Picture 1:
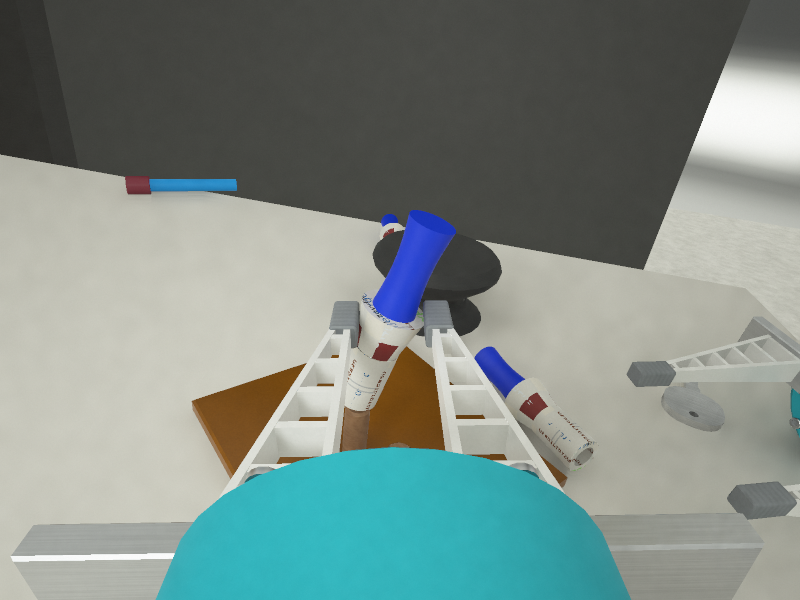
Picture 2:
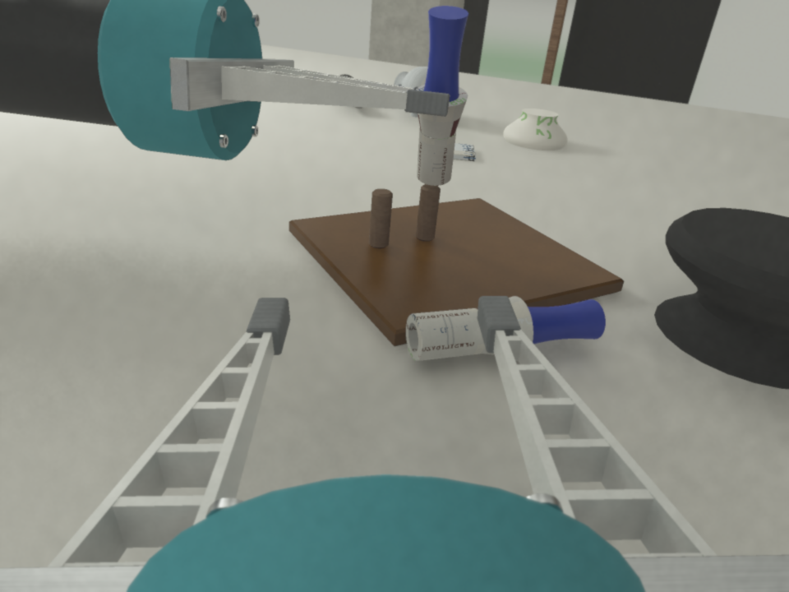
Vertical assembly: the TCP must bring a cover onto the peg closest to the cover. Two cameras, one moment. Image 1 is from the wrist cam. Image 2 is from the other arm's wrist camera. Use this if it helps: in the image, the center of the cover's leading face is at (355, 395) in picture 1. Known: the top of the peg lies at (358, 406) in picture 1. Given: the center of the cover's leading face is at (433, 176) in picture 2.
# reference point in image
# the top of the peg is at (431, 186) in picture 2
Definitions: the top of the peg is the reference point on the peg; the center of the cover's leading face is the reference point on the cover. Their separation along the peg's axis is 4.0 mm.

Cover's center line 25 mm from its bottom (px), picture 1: (381, 337)
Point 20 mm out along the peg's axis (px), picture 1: (362, 358)
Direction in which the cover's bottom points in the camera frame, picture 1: [-0.37, 0.81, 0.46]
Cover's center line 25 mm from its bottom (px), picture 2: (438, 121)
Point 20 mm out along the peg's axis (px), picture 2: (436, 139)
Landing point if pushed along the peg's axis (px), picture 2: (432, 185)
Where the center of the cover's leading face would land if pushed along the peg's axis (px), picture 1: (354, 404)
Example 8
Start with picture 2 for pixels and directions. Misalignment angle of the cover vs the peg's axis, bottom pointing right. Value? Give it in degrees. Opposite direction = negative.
+2
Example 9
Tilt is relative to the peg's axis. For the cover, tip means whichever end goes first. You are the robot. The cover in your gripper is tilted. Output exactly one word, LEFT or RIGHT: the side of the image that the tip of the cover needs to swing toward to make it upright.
LEFT
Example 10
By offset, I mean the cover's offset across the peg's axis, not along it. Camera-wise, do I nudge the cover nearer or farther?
nearer
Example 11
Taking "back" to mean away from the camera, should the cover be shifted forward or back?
forward
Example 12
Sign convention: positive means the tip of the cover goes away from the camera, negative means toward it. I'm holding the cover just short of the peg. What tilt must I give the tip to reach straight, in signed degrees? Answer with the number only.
-15
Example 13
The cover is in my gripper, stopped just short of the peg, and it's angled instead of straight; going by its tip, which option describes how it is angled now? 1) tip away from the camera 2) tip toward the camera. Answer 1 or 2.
1
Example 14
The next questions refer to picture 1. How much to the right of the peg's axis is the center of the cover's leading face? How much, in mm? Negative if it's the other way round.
-1.2
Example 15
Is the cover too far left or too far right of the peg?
left
